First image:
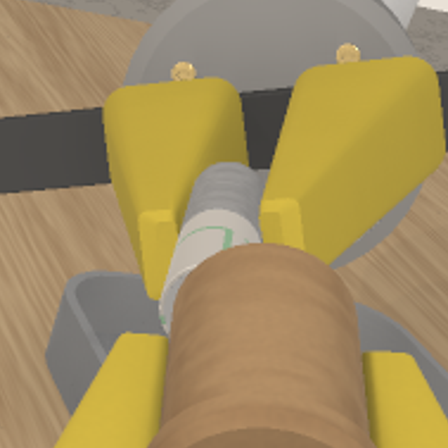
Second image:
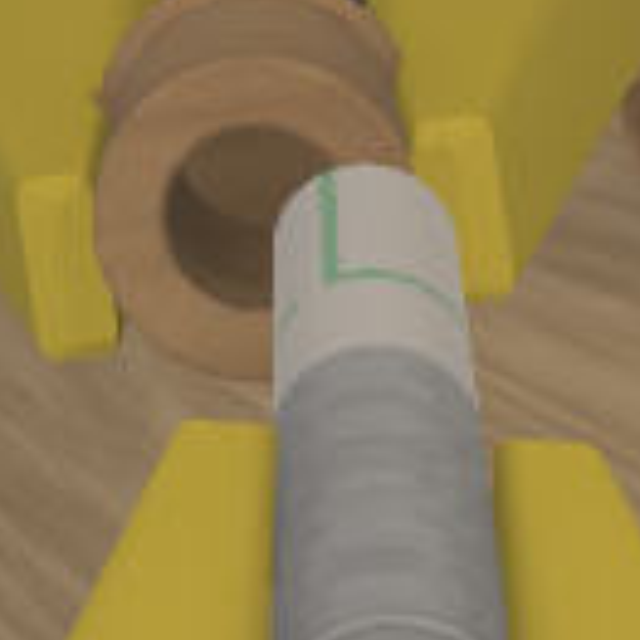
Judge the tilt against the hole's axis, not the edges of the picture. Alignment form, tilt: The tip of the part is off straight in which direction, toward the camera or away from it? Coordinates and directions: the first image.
The tip is off straight by 14° toward the camera.
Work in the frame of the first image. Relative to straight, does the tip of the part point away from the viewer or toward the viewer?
toward
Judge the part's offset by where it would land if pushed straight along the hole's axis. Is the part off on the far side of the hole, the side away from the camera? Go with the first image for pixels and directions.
Yes
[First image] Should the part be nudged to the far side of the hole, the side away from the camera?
No
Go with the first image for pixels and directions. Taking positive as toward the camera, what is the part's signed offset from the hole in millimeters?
-1 mm
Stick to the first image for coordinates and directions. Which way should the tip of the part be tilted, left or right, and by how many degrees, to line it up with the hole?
Right, 2 degrees
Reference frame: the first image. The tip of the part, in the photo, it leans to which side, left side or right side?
left
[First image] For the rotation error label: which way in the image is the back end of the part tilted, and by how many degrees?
Right, 2°
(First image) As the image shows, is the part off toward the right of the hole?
No
